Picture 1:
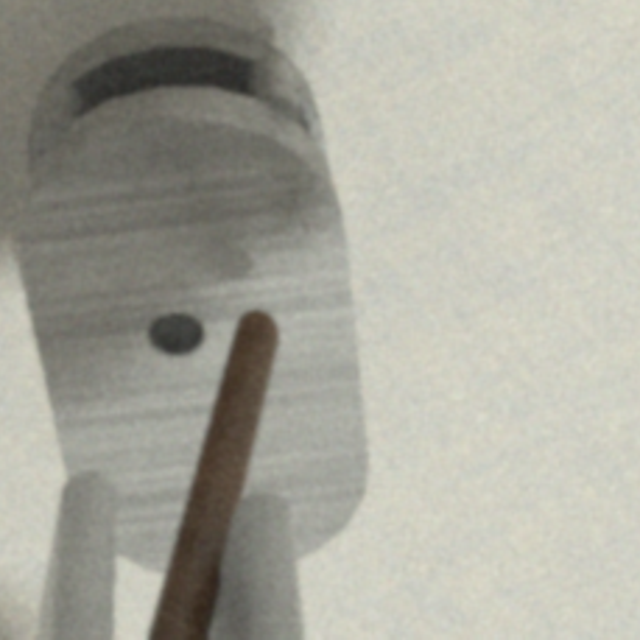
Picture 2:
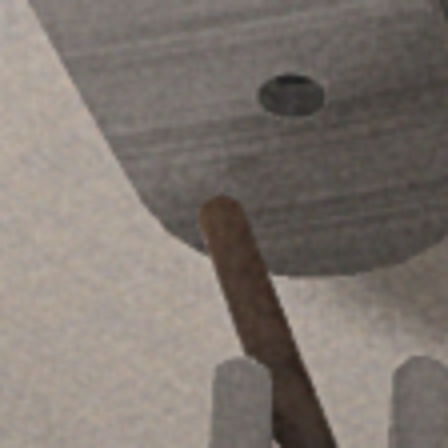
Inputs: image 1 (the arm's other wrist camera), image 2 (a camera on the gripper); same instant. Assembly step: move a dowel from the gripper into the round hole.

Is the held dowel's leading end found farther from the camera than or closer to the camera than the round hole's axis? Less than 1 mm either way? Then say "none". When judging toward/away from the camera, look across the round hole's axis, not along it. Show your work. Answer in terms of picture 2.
Picture 2: tip at (216, 201), round hole at (292, 98)
Picture 1: tip at (262, 317), round hole at (176, 335)
Let g be the gap along the axis, d the offset away from picture 2's camera, and s the offset to the right in picture 2
s ≈ -6.4 mm
In picture 2 it looks 10.7 mm out along the axis: 0.72 g + 0.69 d + 0.02 s = 10.7
In picture 1 it looks -1.2 mm out along the axis: 0.77 g - 0.61 d - 0.17 s = -1.2
Solving: g = 5.2 mm, d = 10.3 mm
So: Farther

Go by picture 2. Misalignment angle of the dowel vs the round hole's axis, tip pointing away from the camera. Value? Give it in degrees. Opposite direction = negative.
+2

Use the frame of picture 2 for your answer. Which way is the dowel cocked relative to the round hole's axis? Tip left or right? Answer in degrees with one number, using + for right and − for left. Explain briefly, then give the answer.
Tip at (216, 201)
20 mm back along its center line: (275, 363)
If it were straight, that would be at (198, 371)
The difference has a component of 76.5 px right
At about 11.76 px/mm, that's 76.5 / 11.76 = 6.5 mm
Its back end leans asin(6.5 / 20) = 19° that way, so its tip points left
So: -19

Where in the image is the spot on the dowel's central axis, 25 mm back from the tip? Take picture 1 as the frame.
(198, 560)

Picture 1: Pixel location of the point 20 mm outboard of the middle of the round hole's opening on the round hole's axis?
(186, 528)

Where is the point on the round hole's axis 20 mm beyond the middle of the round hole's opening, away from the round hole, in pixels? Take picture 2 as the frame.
(283, 265)

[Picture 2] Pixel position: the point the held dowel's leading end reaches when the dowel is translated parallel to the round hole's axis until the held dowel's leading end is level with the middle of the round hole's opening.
(220, 162)

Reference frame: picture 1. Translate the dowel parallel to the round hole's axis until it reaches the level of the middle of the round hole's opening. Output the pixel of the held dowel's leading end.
(256, 274)
